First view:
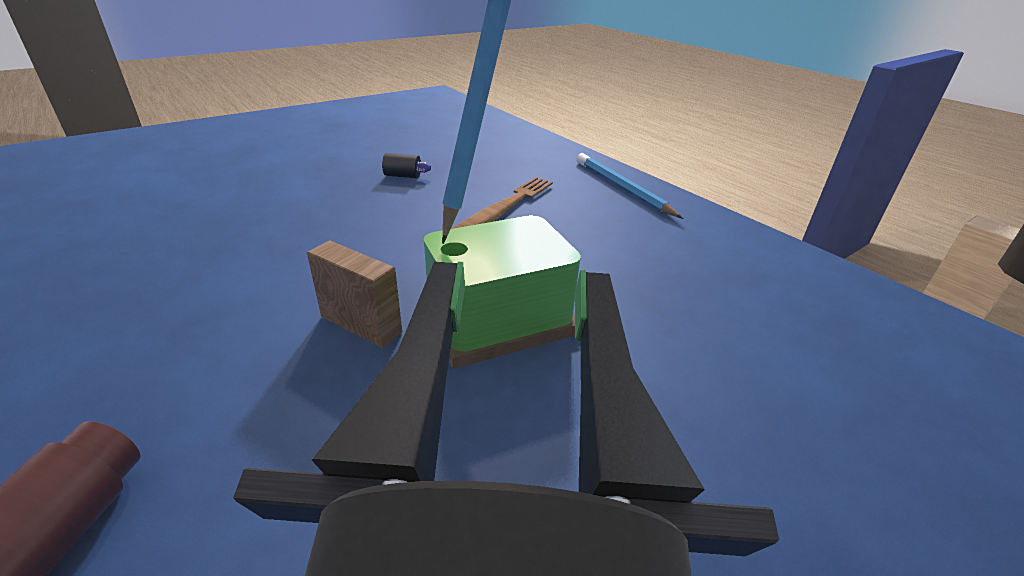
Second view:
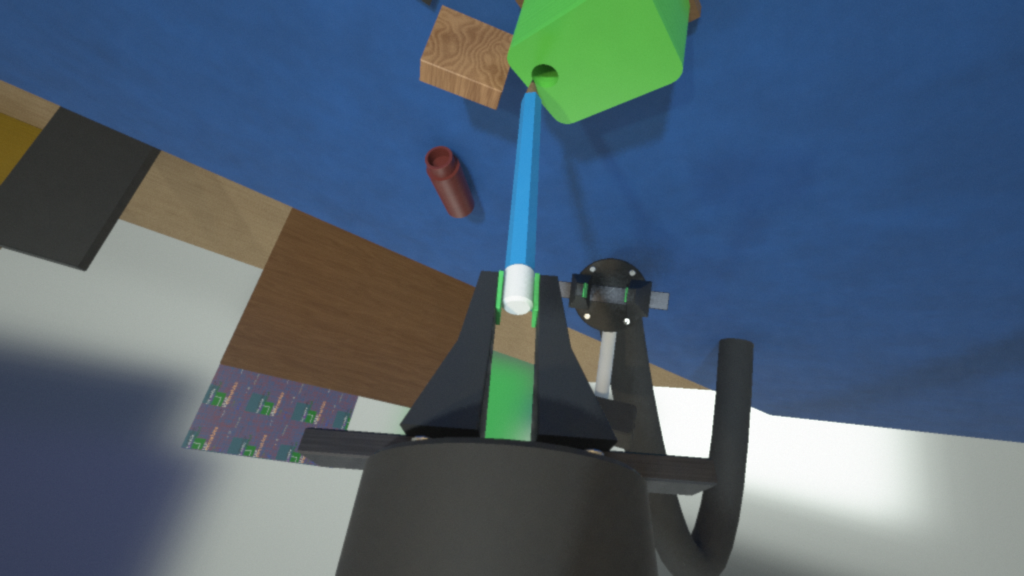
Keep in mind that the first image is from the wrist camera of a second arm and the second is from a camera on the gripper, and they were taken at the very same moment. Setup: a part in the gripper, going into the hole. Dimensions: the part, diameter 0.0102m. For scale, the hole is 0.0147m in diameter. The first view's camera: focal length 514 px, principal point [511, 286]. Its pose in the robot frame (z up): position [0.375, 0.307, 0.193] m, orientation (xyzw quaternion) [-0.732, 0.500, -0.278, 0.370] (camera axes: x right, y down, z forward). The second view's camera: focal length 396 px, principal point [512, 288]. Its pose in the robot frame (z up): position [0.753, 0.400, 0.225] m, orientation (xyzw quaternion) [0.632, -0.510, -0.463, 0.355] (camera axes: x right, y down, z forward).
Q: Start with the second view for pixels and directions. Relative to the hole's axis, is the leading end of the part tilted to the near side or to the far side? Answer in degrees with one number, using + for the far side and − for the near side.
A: 18
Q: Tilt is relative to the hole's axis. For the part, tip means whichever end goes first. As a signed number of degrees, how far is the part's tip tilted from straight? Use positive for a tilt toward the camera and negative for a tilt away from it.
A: -18°
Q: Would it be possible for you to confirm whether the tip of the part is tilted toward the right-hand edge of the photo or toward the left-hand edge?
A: It is tilted toward the left-hand edge.
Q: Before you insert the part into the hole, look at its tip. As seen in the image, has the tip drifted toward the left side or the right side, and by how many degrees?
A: The left side, 6 degrees
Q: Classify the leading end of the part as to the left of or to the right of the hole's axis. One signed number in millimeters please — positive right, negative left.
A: -5.6
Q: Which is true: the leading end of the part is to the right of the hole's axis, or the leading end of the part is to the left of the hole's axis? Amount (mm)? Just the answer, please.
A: Left, 5.6 mm
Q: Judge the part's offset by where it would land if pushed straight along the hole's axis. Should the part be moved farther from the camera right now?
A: No
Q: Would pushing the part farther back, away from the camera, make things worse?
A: Yes
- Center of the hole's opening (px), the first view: [454, 249]
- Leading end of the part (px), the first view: [443, 243]
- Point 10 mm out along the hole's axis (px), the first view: [453, 232]
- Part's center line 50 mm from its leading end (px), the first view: [464, 151]
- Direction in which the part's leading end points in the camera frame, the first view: [-0.26, 0.90, 0.34]
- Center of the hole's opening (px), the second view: [544, 76]
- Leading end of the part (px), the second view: [532, 80]
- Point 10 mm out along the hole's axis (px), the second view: [541, 90]
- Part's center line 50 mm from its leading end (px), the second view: [529, 134]
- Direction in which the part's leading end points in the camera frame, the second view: [0.07, -0.80, 0.59]
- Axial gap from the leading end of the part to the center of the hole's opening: 2.9 mm
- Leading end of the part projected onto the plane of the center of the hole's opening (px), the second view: [534, 76]
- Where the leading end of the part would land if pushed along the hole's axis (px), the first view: [443, 248]
